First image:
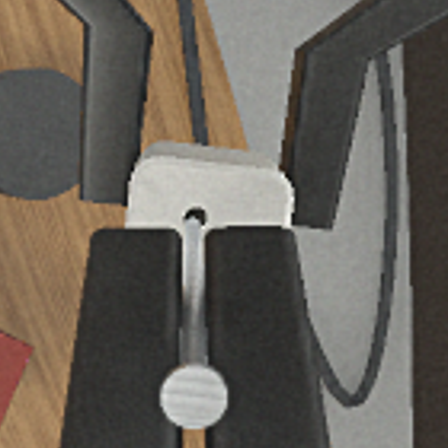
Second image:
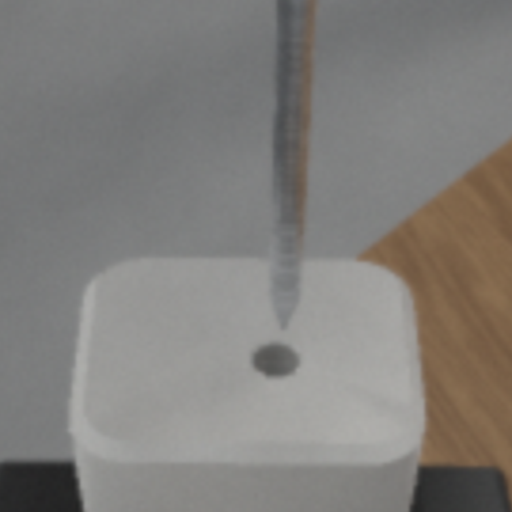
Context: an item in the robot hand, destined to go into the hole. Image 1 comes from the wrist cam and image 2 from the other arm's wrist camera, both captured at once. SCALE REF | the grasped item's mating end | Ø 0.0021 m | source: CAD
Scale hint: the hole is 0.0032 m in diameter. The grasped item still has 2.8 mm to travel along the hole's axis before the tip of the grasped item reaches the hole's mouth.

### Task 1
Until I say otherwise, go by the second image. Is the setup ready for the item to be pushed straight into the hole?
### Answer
Yes. It's lined up and straight, so slide it straight in.
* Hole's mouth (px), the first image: (195, 218)
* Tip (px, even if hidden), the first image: (192, 221)
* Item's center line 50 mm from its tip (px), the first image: (193, 302)
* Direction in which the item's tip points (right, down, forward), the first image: [0.00, -0.24, 0.97]
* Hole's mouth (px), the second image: (276, 358)
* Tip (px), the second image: (283, 328)
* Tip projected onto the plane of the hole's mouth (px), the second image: (282, 357)
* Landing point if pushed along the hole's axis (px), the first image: (192, 218)
